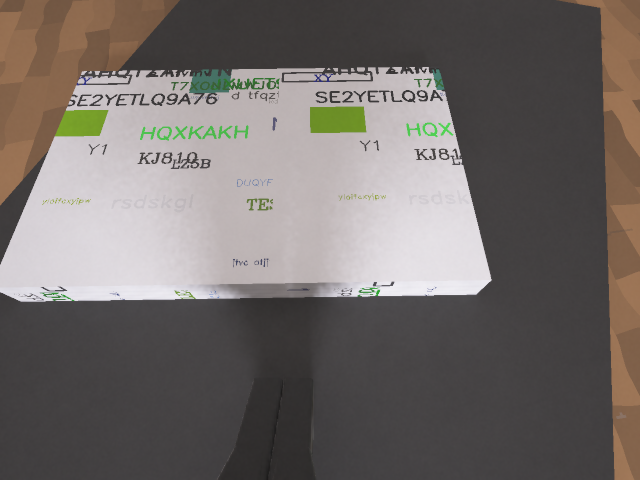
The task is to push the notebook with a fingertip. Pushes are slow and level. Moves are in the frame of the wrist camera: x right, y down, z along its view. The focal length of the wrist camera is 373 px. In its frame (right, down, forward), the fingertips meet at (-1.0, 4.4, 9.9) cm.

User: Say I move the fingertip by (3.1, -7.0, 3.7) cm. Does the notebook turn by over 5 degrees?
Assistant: Yes
